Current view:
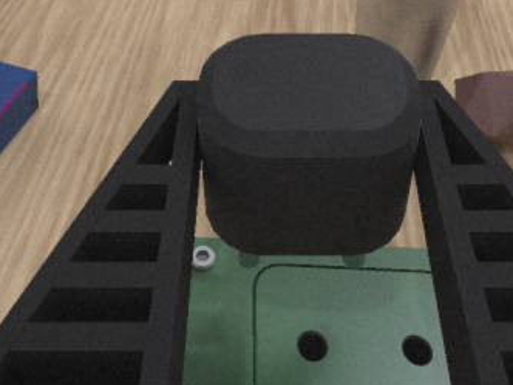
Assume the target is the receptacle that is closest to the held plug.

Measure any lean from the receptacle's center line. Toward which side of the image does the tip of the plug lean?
Right
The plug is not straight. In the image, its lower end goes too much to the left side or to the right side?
right
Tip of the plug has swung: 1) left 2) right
2
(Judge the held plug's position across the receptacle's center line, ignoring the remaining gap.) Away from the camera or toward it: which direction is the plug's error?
Away from the camera.
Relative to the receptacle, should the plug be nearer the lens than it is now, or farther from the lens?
Nearer
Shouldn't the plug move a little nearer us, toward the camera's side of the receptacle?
Yes
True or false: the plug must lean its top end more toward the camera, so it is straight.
False
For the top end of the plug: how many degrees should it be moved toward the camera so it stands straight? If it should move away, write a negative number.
-11°
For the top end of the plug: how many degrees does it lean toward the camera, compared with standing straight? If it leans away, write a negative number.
+11°
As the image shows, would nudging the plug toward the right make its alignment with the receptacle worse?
No
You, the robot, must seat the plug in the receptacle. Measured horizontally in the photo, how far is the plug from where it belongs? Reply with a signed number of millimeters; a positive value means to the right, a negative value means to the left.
-14 mm
